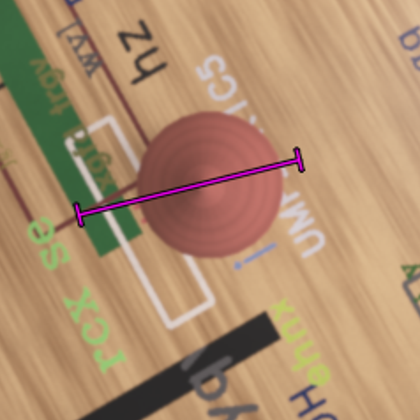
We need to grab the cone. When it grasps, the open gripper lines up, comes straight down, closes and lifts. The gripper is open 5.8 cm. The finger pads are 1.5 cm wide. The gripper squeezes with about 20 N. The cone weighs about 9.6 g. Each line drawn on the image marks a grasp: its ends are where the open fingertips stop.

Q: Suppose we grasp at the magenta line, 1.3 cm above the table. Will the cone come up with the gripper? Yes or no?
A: No
